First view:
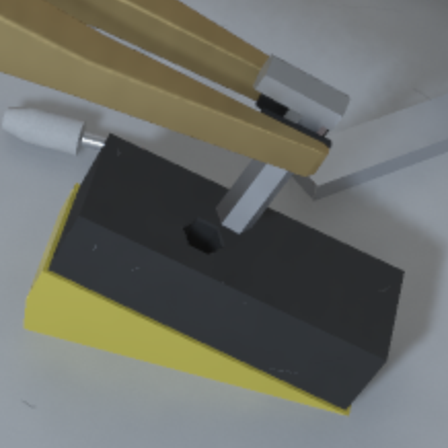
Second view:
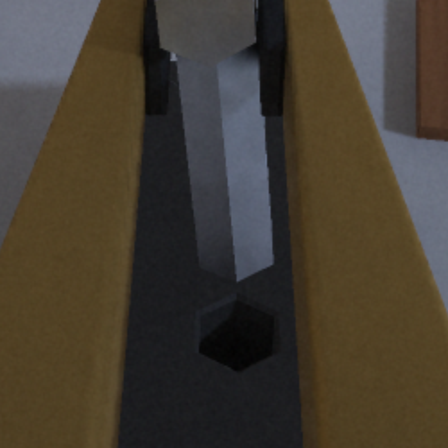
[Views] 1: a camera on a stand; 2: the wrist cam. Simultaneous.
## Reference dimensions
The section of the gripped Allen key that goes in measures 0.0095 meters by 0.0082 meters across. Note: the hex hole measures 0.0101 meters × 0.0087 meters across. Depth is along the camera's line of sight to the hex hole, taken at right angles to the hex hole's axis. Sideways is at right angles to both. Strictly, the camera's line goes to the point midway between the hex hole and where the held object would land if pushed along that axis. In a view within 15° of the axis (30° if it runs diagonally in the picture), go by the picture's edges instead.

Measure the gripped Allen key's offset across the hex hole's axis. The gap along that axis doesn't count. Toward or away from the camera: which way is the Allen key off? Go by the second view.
Away from the camera
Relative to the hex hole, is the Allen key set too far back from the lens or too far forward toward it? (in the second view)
Too far back from the lens, 3.5 mm.
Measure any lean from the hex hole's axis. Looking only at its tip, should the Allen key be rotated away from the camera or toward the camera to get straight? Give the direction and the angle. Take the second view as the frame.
Away from the camera, 3.4°
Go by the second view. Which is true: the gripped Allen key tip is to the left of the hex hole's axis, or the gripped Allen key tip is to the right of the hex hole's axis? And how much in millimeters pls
0.3 mm left
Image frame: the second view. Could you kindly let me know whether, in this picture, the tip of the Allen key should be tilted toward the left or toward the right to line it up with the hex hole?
The tip should be tilted toward the left.
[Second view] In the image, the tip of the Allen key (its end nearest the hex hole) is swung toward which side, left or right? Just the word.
right
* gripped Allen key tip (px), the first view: (232, 219)
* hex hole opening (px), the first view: (203, 235)
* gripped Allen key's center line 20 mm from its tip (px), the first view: (274, 164)
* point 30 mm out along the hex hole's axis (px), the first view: (255, 157)
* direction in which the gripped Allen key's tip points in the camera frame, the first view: [-0.36, 0.68, 0.64]
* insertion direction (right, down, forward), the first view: [-0.28, 0.66, 0.70]
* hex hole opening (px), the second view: (237, 331)
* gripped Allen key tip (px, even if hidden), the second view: (236, 254)
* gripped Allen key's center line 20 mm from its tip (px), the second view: (224, 114)
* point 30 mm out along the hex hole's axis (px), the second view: (242, 137)
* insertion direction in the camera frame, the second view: [-0.02, 0.84, 0.55]
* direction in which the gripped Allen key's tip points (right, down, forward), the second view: [0.07, 0.87, 0.50]
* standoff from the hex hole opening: 8.9 mm
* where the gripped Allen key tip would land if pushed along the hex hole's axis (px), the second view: (235, 306)
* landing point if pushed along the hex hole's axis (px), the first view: (217, 241)
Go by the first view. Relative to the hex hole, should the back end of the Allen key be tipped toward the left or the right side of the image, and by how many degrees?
Toward the left side, 2.6 degrees
